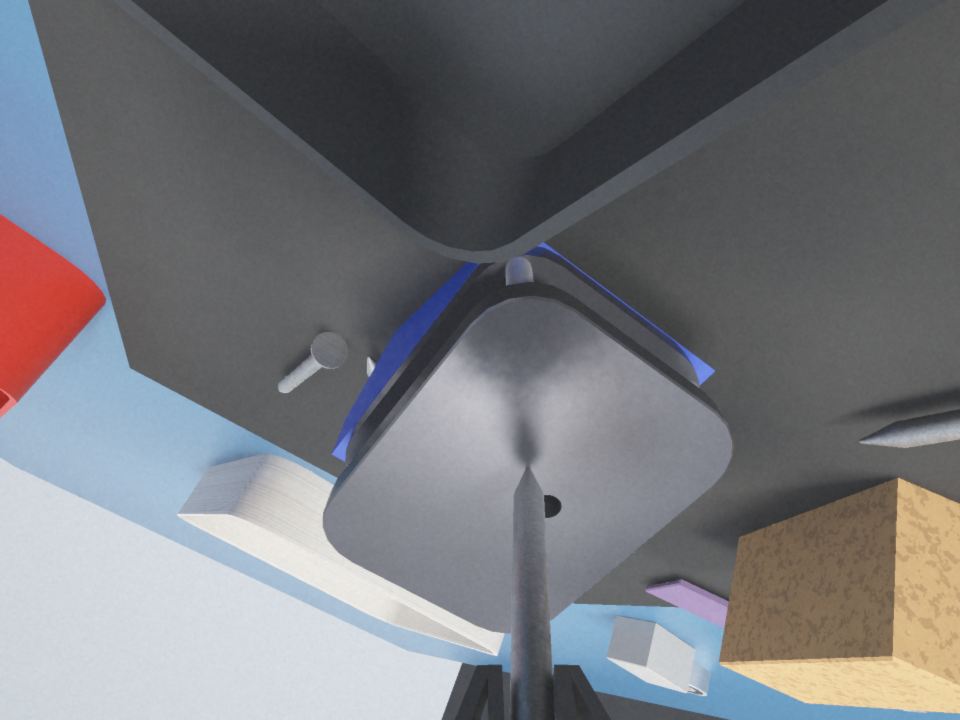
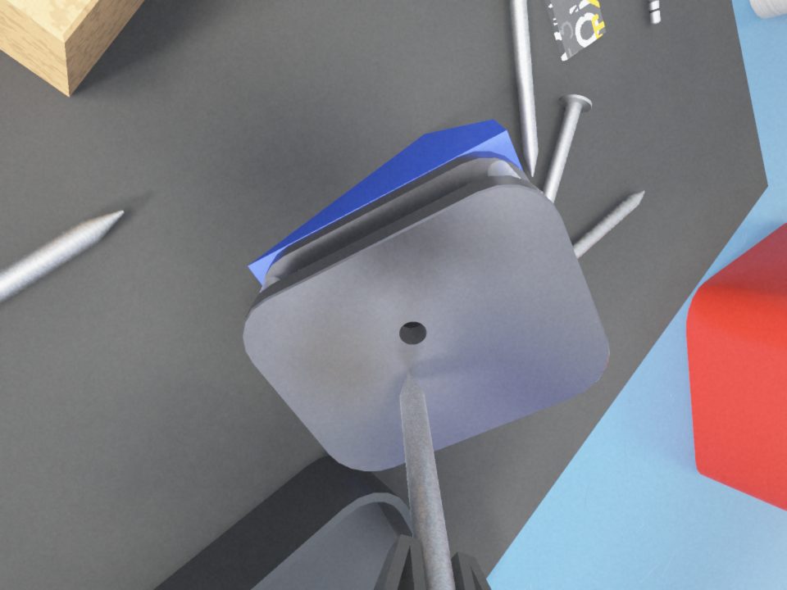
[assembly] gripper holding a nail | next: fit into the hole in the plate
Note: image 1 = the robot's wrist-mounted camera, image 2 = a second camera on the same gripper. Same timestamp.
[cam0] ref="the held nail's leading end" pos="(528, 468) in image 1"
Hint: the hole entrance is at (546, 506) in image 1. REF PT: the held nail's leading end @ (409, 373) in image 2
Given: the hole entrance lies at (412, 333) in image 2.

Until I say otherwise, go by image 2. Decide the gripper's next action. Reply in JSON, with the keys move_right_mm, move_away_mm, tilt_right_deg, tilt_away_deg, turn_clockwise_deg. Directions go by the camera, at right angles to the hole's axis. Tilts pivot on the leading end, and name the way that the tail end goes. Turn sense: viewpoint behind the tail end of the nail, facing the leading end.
{"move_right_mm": 1.6, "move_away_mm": -10.1, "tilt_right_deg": -2, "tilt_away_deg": -1, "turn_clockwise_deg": 0}
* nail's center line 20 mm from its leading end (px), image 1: (529, 549)
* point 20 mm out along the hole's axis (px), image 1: (555, 591)
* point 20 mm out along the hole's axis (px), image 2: (419, 396)
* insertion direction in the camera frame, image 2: [-0.02, -0.48, 0.87]
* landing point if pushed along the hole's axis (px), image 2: (408, 371)
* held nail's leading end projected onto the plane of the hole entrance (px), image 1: (528, 466)
